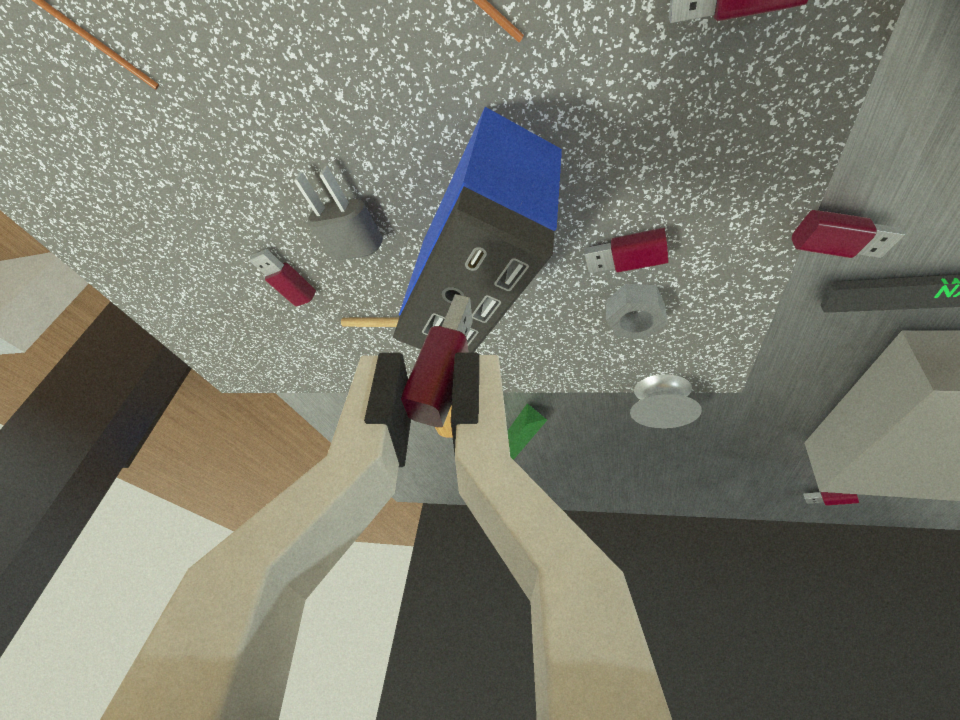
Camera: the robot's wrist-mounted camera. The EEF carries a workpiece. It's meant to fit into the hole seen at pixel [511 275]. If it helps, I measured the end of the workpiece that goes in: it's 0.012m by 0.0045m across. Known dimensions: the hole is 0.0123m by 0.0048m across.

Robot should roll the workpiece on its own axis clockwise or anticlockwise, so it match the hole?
clockwise
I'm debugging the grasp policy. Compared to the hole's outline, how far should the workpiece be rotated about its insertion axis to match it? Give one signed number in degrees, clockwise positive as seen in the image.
26°
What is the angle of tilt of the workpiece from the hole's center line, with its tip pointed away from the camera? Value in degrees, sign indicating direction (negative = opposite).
-7
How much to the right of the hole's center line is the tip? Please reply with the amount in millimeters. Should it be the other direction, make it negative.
-12
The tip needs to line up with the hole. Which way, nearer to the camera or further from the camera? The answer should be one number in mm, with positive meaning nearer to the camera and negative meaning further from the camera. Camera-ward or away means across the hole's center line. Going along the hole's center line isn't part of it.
-2
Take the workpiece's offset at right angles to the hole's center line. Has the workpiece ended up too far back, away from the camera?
No
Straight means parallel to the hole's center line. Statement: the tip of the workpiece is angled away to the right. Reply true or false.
true
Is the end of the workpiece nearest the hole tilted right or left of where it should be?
right
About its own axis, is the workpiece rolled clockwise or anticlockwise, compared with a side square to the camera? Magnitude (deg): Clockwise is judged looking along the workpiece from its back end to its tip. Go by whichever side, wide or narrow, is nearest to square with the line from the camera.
Anticlockwise, 17°
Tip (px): (464, 308)
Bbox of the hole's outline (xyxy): [495, 259, 527, 289]
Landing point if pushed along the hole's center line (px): (474, 263)
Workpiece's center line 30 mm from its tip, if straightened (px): (445, 395)
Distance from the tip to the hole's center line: 12 mm
